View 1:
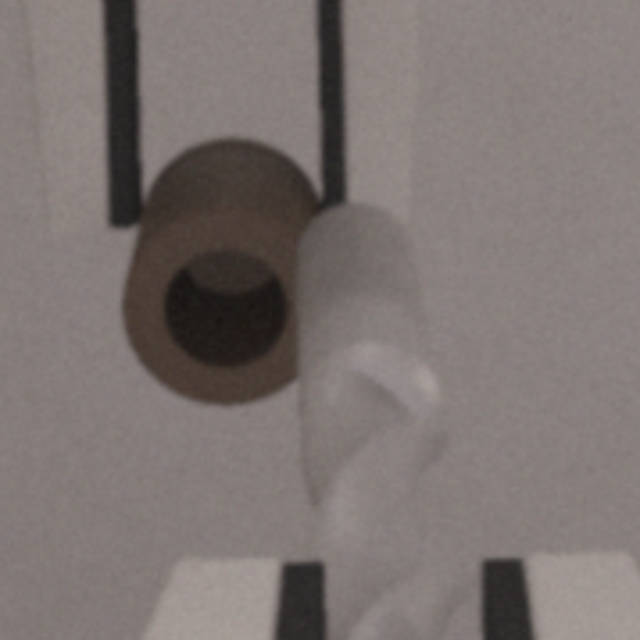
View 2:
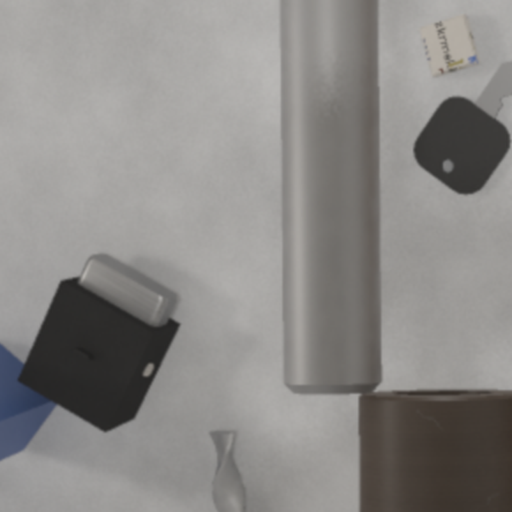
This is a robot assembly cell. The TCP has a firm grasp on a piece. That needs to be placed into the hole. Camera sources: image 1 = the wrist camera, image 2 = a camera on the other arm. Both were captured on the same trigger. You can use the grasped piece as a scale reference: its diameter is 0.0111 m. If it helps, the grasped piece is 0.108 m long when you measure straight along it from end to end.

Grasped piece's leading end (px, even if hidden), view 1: (355, 256)
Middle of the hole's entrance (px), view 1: (225, 309)
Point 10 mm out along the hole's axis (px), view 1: (223, 338)
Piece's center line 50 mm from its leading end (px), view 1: (372, 422)
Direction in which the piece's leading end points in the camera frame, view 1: [-0.04, -0.23, 0.97]
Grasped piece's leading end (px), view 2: (333, 392)
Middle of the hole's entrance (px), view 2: (442, 392)
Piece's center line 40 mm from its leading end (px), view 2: (329, 38)
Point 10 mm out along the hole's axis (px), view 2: (442, 307)
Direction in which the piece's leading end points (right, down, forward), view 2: [0.01, 1.00, 0.00]
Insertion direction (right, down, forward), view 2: [0.01, 1.00, 0.00]
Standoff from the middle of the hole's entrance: 0 mm
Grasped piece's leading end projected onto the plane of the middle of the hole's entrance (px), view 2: (333, 396)
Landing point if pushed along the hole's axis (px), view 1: (355, 255)

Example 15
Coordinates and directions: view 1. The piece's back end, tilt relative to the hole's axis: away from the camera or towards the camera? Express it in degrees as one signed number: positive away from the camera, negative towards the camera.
0

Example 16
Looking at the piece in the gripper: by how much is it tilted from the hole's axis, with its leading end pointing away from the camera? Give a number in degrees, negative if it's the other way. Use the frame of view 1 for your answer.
0

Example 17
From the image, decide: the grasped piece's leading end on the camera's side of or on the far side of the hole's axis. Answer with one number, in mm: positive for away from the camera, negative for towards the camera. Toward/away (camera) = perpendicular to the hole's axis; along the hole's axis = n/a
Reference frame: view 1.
-5

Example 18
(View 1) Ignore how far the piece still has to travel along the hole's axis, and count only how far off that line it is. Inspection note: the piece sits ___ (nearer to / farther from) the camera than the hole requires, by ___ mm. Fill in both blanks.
Nearer to, 5 mm

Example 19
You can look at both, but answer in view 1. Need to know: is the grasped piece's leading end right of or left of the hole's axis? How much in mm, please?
Right, 12 mm

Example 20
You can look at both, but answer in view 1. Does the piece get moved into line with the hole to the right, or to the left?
left
